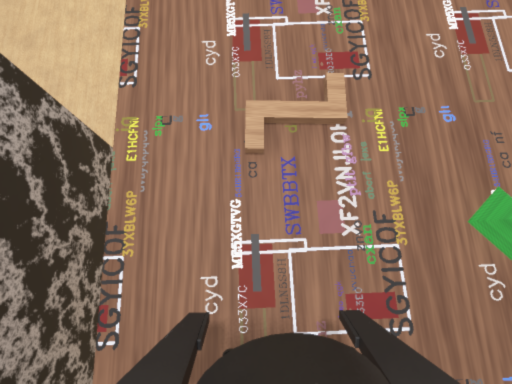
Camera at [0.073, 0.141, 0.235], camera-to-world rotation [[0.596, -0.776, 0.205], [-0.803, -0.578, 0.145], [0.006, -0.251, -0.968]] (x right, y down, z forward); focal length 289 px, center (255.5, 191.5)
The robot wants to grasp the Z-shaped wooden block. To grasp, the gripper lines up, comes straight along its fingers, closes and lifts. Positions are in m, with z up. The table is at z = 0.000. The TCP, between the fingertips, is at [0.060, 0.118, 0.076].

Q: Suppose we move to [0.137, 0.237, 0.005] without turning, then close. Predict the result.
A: A finger hits the Z-shaped wooden block on the way in.
